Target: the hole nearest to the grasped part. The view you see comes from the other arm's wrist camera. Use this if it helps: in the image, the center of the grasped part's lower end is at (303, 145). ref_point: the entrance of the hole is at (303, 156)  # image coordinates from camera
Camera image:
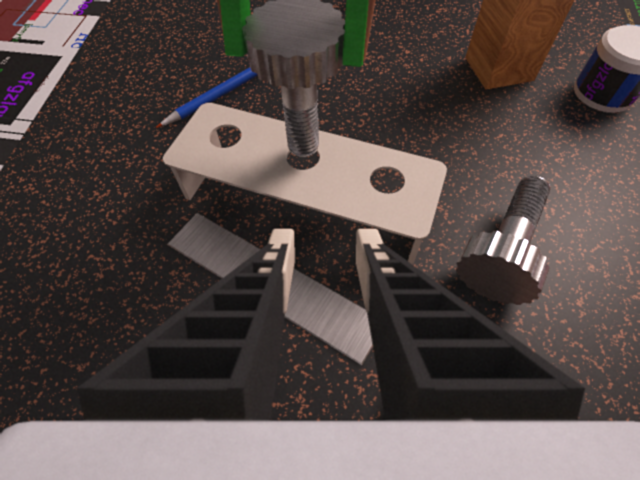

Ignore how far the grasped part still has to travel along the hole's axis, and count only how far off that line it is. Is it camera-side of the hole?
No.
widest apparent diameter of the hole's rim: 34 px
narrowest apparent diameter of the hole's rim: 25 px
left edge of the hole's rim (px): (286, 158)
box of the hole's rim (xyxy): [286, 144, 319, 169]
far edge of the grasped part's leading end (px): (302, 135)
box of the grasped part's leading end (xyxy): [289, 135, 317, 156]
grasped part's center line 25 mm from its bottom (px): (300, 106)
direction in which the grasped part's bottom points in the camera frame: [0.02, 0.52, 0.86]
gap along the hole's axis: 7 mm
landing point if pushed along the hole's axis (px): (304, 155)
